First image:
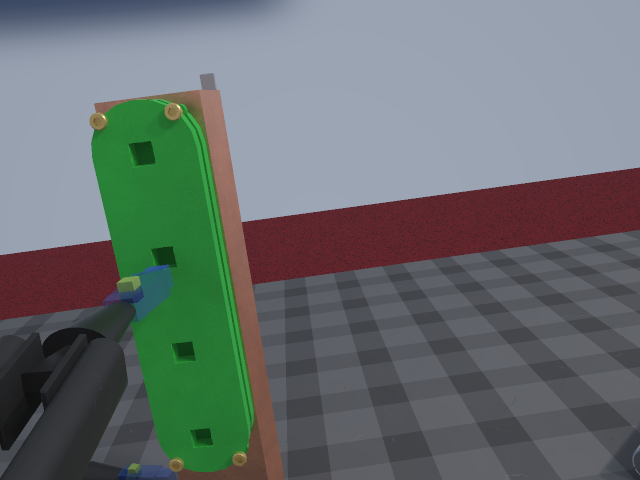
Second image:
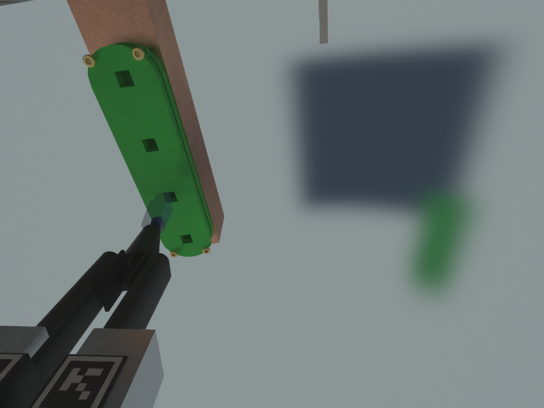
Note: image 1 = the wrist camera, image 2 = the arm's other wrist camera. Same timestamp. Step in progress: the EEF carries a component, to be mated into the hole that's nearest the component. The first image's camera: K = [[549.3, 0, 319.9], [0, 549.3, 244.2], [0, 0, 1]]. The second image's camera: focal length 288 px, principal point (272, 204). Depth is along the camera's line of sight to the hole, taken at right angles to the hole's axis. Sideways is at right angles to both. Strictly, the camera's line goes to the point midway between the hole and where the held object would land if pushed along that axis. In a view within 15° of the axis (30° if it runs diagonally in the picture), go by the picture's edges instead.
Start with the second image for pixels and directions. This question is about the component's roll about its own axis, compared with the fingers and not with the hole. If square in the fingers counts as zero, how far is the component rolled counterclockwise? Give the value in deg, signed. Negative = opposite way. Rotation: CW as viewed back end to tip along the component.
11
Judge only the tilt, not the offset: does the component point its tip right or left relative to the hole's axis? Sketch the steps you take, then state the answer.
Tip at (164, 197)
50 mm back along its center line: (143, 250)
If it were straight, that would be at (136, 251)
The difference has a component of 6.1 px right
At about 2.1 px/mm, that's 6.1 / 2.1 = 2.9 mm
Its back end leans asin(2.9 / 50) = 3° that way, so its tip points left
Final answer: left
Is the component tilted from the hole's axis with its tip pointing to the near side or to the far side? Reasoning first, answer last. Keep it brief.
Tip at (164, 197)
50 mm back along its center line: (143, 250)
If it were straight, that would be at (136, 251)
The difference has a component of 3.3 px to the near side
At about 1.4 px/mm, that's 3.3 / 1.4 = 2.4 mm
Its back end leans asin(2.4 / 50) = 3° that way, so its tip points to the far side
Final answer: far side
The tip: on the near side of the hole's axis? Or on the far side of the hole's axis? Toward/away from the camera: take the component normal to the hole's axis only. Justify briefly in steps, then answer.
The second image: tip at (164, 197), hole at (170, 197)
The first image: tip at (161, 275), hole at (163, 258)
Let g be the gap along the axis, d the offset away from the second image's camera, and s the offset to the right in the second image
s ≈ -3.1 mm
In the second image it looks 1.7 mm out along the axis: 0.6 g + 0.8 d + 0.01 s = 1.7
In the first image it looks 4.8 mm out along the axis: 0.41 g - 0.89 d + 0.22 s = 4.8
Solving: g = 6.9 mm, d = -3.0 mm
Final answer: near side
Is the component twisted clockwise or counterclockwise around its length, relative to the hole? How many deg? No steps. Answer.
counterclockwise, 1 deg
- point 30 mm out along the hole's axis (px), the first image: (135, 286)
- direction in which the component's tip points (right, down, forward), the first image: [0.10, -0.27, 0.96]
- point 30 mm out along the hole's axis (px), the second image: (156, 224)
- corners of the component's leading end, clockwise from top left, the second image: (156, 193), (168, 191), (172, 201), (160, 203)
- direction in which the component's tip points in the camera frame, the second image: [-0.09, -0.55, 0.83]
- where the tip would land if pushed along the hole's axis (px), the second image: (167, 192)
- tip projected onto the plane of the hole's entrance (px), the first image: (167, 269)
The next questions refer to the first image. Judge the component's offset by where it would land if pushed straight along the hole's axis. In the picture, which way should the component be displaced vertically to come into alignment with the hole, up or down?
Up
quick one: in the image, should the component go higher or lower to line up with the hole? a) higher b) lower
a
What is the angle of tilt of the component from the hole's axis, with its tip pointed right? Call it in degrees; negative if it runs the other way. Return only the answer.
4
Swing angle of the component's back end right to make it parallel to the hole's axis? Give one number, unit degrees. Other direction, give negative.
4
